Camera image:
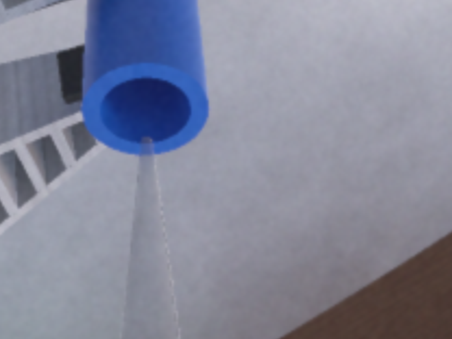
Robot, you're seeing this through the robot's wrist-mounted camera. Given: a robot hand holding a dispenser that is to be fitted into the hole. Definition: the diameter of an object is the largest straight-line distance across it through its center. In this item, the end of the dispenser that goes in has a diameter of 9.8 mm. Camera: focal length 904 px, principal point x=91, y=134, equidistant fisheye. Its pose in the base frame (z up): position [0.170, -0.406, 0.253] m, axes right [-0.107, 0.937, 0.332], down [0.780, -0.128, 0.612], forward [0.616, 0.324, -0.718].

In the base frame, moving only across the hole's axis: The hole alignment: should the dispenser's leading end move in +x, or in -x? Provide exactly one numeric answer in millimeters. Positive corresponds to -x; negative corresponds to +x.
0.0

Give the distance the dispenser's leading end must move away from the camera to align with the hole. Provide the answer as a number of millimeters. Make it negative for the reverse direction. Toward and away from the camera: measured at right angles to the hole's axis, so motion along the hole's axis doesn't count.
0.0

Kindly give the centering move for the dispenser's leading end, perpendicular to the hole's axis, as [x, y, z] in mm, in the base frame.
[0.0, 0.0, 0.0]

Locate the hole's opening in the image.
x=145, y=111

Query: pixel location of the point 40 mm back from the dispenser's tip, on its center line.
x=150, y=331

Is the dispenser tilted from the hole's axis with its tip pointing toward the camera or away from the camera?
Away

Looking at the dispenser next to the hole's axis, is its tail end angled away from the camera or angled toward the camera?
Toward

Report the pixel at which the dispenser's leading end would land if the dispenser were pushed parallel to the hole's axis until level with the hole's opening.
x=145, y=111

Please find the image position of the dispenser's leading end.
x=146, y=141

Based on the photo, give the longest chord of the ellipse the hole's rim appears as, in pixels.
91 px

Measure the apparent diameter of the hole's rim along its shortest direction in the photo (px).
65 px

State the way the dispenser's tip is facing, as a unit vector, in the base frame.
[-0.02, 0.36, -0.93]

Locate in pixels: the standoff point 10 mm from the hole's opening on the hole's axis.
x=146, y=153
